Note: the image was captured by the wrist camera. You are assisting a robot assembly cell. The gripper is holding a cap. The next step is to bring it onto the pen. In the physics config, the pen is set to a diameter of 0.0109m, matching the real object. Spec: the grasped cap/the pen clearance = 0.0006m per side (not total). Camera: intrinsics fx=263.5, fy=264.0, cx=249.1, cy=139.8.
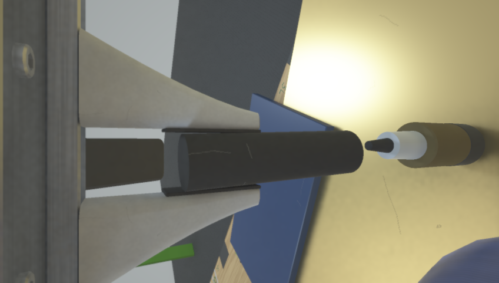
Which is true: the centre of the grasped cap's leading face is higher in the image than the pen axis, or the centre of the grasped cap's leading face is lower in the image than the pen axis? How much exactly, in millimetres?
lower, 1.9 mm
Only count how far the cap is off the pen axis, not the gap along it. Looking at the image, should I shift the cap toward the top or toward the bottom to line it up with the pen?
Shift it toward the top of the image.
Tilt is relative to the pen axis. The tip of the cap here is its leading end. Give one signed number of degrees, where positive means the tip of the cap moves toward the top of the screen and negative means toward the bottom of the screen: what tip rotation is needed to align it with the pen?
-2
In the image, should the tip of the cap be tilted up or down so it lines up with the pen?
down
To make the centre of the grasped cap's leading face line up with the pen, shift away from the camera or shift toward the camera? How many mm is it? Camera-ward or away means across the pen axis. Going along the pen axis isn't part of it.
toward, 2.5 mm
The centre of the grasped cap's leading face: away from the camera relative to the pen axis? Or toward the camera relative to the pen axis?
away
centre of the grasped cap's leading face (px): (346, 151)
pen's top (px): (368, 145)
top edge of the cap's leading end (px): (345, 130)
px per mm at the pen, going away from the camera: 2.4
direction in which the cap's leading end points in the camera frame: [0.91, -0.03, 0.42]
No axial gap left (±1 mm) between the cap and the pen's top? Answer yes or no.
no
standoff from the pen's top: 7.5 mm
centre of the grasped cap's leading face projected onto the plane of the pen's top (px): (362, 151)
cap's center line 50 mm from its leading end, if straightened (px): (203, 155)
